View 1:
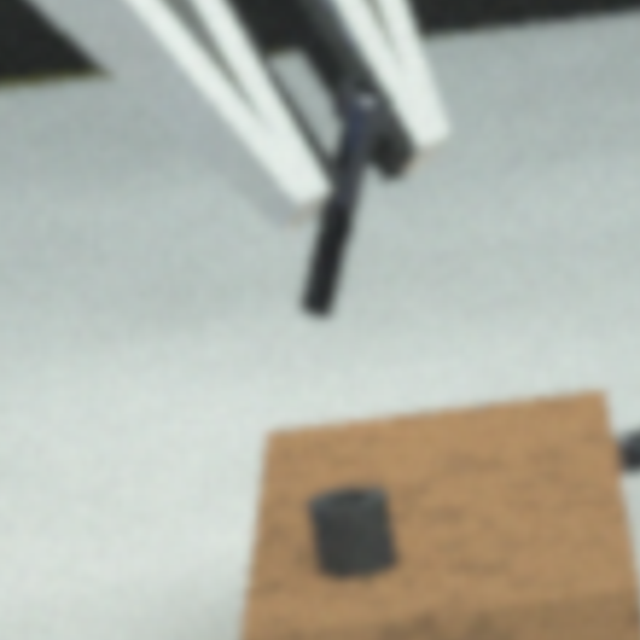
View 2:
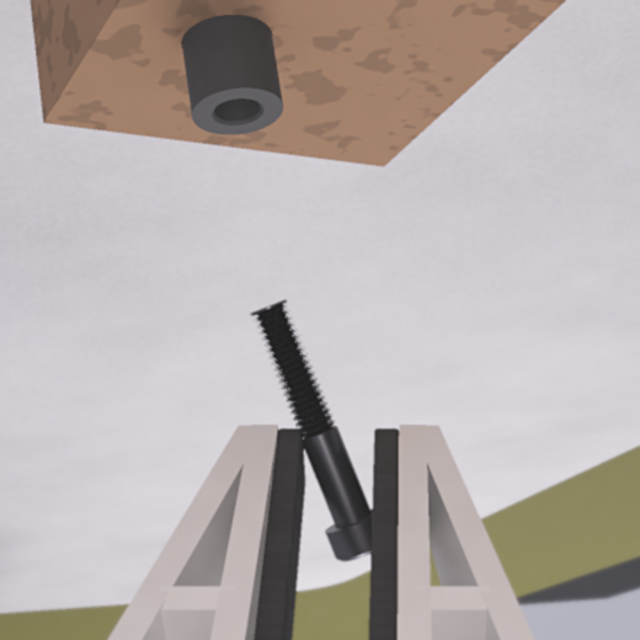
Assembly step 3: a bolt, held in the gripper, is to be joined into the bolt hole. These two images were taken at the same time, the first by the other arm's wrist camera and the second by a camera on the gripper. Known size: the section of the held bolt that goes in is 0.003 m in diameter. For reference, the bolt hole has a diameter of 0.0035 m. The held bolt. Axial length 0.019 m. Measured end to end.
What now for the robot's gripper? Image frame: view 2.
Swing the bolt's tail end 13° to the left and 21° toward the viewer, pivoting on its tip. Then slide it straight in.

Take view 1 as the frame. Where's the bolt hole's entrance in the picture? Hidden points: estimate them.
(346, 497)

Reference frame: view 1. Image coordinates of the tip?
(315, 311)

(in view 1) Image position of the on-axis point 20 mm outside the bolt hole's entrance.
(305, 258)

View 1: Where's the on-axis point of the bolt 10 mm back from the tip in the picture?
(342, 198)

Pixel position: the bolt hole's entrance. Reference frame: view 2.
(237, 112)

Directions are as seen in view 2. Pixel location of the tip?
(268, 306)

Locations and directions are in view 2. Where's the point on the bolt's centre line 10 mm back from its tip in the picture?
(319, 433)

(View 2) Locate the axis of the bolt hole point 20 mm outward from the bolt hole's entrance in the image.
(275, 362)

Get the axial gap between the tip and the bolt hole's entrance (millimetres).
16

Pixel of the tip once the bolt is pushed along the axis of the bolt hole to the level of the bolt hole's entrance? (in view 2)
(239, 112)

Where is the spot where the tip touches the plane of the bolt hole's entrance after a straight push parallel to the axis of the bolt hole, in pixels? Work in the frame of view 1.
(348, 497)
